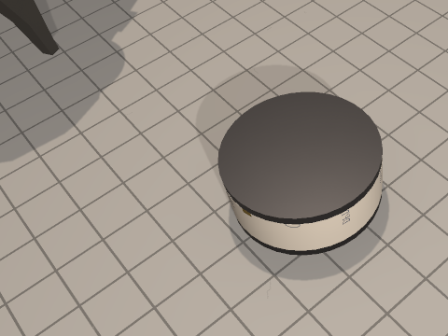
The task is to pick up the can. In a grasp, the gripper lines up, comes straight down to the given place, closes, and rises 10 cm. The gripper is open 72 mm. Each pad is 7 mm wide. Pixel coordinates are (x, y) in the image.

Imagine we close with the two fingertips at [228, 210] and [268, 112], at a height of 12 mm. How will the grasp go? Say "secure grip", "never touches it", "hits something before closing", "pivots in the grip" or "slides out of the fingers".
hits something before closing
